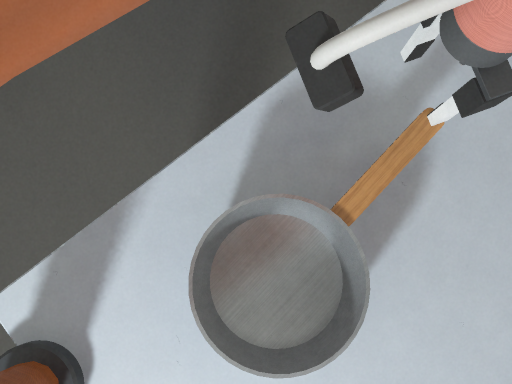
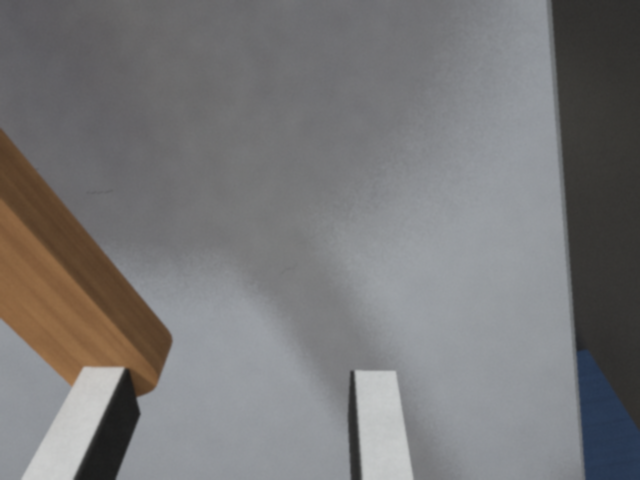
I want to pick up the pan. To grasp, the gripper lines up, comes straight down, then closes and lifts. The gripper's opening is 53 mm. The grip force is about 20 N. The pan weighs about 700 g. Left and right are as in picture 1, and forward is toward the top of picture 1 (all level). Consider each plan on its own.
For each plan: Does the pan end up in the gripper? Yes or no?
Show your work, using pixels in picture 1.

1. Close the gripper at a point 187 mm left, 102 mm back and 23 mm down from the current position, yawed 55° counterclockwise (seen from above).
Open fingertips: (194, 191) and (248, 206)
Their height above the table: 40 mm
Way in: a finger hits the pan at (250, 198).
Answer: No

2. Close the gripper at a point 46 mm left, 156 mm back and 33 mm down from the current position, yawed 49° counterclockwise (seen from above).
Open fingertips: (344, 247) and (397, 267)
Their height above the table: 29 mm
Way in: a finger hits the pan at (353, 241).
Answer: No
